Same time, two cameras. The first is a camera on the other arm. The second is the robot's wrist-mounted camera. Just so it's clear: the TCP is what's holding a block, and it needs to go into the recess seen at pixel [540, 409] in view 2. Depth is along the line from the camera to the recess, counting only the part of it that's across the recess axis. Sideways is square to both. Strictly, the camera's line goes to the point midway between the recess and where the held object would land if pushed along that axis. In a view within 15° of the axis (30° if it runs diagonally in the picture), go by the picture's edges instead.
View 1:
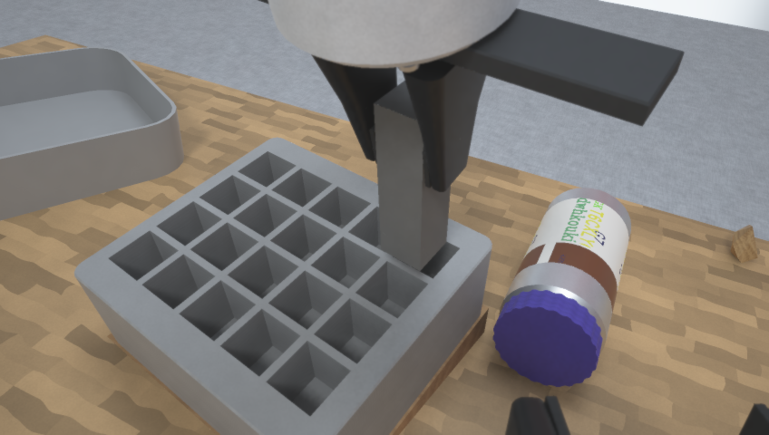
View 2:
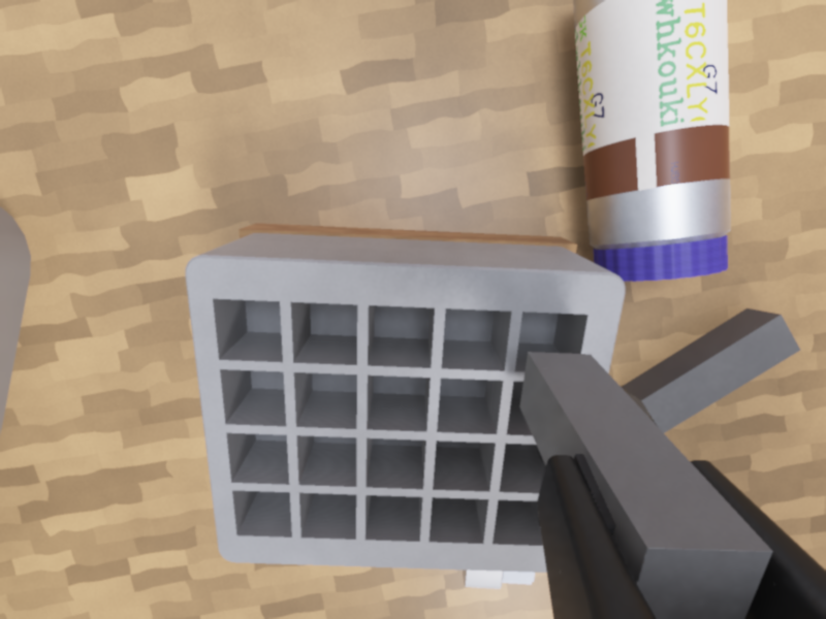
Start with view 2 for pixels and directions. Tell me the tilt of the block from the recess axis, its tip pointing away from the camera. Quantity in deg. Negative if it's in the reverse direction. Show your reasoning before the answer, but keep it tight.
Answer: Tip at (554, 381)
50 mm back along its center line: (639, 511)
If it were straight, that would be at (638, 506)
The difference has a component of 4.4 px farther from the camera
At about 4.24 px/mm, that's 4.4 / 4.24 = 1.0 mm
Its rear end leans asin(1.0 / 50) = 1° that way, so its tip points closer to the camera
=> -1
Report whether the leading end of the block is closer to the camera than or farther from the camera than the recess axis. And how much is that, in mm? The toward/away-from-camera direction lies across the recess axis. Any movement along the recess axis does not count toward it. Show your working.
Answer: View 2: tip at (554, 381), recess at (540, 409)
View 1: tip at (413, 245), recess at (392, 288)
Let g be the gap along the axis, d the offset away from view 2's camera, and s the offset to the right in view 2
s ≈ 8.2 mm
In view 2 it looks -5.6 mm out along the axis: 0.57 g + 0.82 d - 0.04 s = -5.6
In view 1 it looks 16.3 mm out along the axis: 0.63 g - 0.78 d - 0.04 s = 16.3
Solving: g = 9.9 mm, d = -13.3 mm
=> 13.3 mm closer
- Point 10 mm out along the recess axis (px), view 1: (391, 271)
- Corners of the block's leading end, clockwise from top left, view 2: (527, 351), (590, 354), (579, 408), (519, 406)
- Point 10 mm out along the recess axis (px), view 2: (549, 426)
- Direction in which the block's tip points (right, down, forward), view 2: [-0.01, -0.33, 0.94]
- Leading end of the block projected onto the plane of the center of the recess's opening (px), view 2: (544, 366)
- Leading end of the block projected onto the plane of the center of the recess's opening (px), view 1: (413, 262)
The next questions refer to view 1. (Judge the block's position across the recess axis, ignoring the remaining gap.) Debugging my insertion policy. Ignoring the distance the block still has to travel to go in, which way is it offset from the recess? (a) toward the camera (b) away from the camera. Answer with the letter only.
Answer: b
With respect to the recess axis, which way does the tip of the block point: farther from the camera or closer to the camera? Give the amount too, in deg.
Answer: 1° farther
